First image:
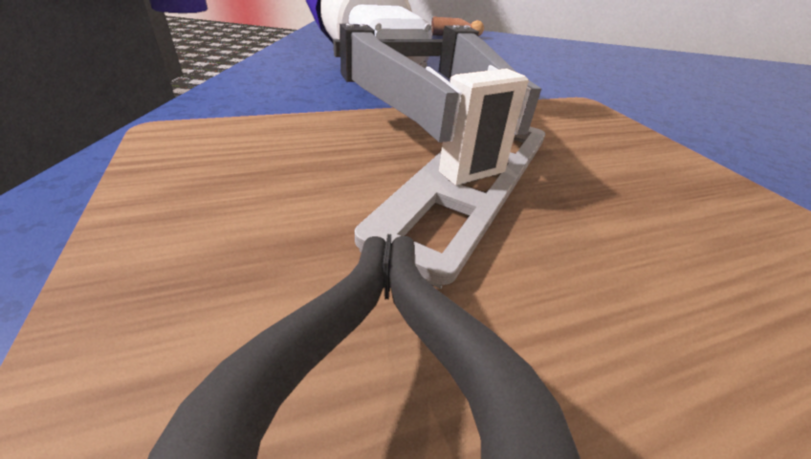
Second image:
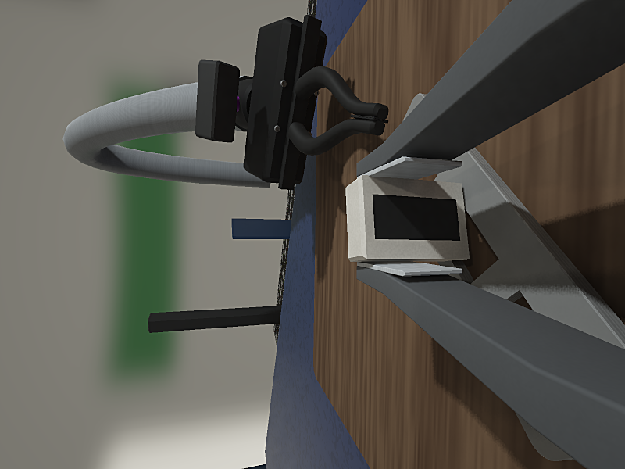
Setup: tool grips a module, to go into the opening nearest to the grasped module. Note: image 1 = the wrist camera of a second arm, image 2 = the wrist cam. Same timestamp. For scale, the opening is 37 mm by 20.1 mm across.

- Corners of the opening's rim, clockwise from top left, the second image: [452, 189], [498, 259], [466, 287], [429, 221]
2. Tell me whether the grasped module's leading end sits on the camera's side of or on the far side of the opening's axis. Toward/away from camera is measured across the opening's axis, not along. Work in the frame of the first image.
Camera's side
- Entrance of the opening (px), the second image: [459, 237]
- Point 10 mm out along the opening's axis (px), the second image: [439, 237]
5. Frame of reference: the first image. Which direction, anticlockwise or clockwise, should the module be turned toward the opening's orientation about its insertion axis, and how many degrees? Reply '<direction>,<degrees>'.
anticlockwise,31
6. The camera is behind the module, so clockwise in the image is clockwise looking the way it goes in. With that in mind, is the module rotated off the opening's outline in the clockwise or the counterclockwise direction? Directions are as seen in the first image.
It's rotated off in the clockwise direction.
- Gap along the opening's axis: 0.4 mm
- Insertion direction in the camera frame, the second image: [0.96, 0.01, 0.28]
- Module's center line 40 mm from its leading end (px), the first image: [487, 94]
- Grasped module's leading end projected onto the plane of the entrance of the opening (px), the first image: [471, 174]
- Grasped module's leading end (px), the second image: [455, 223]
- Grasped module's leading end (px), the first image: [471, 173]
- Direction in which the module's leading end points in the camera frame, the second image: [0.96, 0.02, 0.29]
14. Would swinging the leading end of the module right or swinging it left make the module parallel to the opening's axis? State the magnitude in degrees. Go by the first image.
Left, 1 degree
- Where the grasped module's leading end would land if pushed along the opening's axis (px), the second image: [456, 223]
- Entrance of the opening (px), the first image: [479, 171]
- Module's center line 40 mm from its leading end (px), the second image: [371, 220]
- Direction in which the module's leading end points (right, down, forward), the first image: [-0.05, 0.78, 0.63]
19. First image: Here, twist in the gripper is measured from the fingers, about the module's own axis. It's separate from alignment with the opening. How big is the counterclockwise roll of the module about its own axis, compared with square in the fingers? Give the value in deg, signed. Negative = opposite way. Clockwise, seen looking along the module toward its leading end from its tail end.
9
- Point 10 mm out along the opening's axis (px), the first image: [484, 153]
